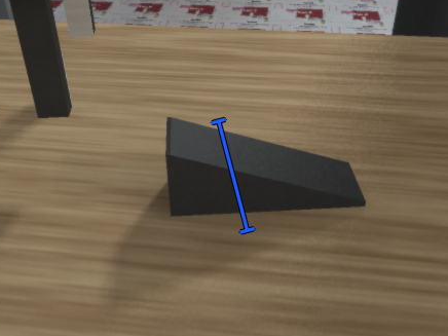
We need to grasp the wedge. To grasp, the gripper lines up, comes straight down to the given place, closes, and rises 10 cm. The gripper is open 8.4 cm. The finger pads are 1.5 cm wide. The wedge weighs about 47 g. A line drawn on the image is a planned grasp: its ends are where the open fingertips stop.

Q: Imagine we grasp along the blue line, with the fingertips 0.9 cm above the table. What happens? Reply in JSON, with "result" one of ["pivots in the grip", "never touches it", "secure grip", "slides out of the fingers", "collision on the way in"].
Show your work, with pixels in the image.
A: Open fingertips: (218, 121) and (247, 230)
Way in: clear.
The fingers overlap it by 1.9 cm from their tips.
Width at the pads: 2.9 cm
Once gripped, the pads press on it head-on.
Weight: about 47 g
Center of mass: (238, 172), 0.3 cm horizontally from the middle of where it's gripped
The pads can hold that.
Answer: {"result": "secure grip"}
